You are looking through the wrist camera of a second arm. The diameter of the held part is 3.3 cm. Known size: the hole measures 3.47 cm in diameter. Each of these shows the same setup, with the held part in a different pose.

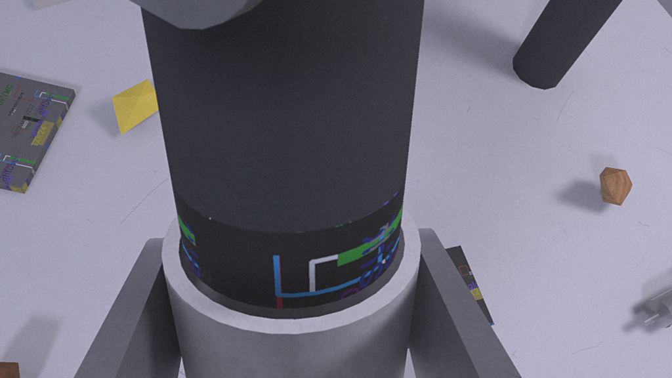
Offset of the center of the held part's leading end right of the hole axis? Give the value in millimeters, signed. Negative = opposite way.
-0.1
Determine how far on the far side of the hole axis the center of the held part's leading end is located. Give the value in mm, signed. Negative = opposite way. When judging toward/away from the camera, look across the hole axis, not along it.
-0.1
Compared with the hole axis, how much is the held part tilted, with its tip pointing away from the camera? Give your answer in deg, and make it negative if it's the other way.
0
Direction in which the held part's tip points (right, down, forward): [-0.02, 0.82, 0.57]

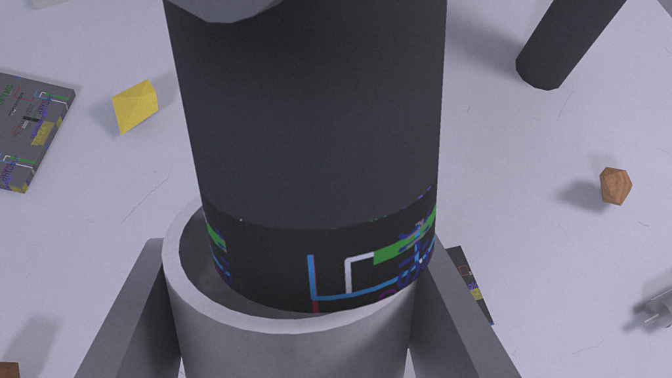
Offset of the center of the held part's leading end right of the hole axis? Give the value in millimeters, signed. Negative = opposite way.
4.6
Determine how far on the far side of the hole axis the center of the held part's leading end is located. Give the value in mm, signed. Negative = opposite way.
-2.7
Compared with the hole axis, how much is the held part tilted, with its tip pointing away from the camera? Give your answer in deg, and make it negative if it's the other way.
-4
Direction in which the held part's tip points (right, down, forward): [0.04, 0.86, 0.51]
